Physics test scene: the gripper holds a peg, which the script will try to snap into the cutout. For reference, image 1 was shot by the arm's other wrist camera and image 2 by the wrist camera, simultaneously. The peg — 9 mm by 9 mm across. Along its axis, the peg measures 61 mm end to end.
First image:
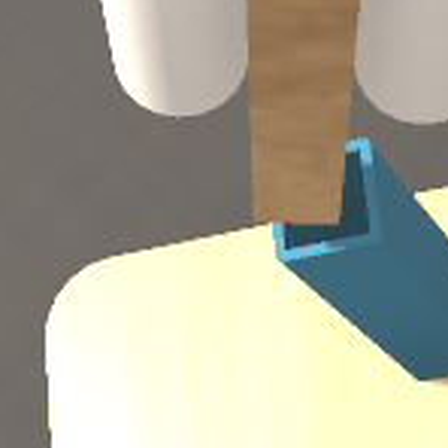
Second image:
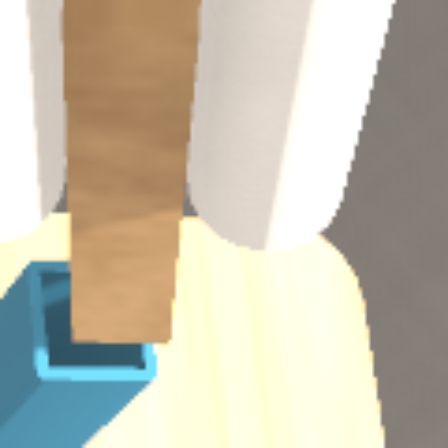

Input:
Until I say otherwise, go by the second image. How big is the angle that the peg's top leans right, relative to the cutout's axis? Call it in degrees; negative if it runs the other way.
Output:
-18.7
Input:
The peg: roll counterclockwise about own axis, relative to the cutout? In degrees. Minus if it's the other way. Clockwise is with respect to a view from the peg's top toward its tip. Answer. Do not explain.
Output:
-7.5
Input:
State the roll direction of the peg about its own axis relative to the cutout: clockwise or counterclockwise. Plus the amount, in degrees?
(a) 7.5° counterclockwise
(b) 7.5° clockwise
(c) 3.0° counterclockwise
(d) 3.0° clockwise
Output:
b
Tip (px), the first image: (297, 183)
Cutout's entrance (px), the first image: (322, 199)
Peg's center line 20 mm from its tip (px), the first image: (299, 109)
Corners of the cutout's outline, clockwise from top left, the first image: (276, 167), (359, 149), (370, 233), (285, 250)
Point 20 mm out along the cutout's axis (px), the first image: (262, 138)
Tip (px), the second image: (122, 297)
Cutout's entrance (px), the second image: (92, 319)
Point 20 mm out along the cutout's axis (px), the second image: (166, 238)
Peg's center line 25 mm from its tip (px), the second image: (126, 187)
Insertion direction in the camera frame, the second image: [-0.31, 0.35, 0.89]
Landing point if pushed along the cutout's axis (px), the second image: (101, 320)
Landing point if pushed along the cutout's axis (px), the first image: (315, 200)
